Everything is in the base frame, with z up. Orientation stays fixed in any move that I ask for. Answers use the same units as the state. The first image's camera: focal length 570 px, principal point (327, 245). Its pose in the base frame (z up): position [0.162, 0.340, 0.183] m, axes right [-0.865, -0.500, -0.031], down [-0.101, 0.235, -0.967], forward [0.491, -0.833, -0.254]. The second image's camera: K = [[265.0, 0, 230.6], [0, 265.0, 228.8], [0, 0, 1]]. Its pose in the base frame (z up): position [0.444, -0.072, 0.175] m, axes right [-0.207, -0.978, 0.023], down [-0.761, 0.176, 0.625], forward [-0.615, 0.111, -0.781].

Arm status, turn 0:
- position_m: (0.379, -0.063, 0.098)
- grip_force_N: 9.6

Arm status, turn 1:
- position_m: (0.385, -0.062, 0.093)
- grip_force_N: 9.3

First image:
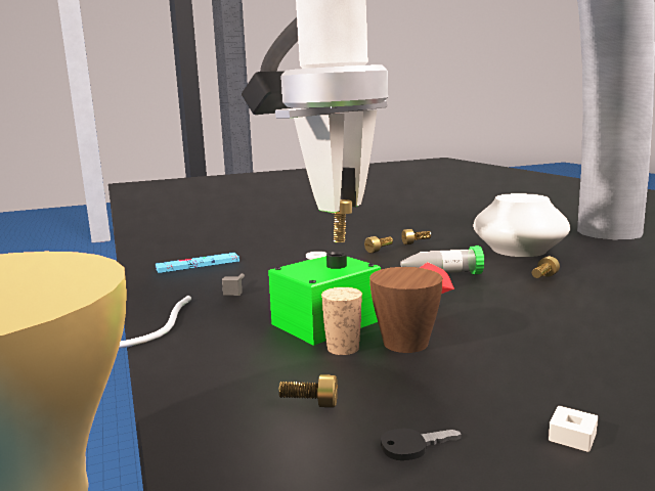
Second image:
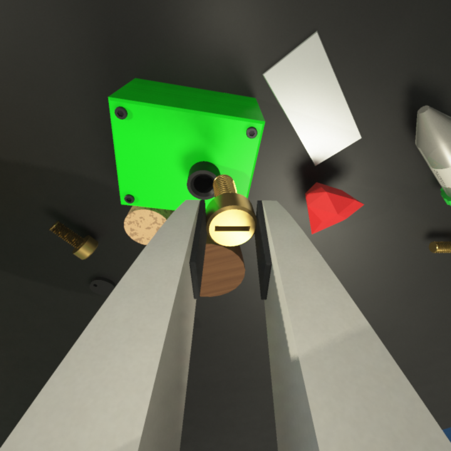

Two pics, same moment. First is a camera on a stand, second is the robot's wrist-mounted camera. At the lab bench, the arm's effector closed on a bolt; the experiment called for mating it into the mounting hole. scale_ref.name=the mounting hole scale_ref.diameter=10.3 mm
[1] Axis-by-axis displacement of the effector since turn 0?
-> (0.006, 0.001, -0.005)
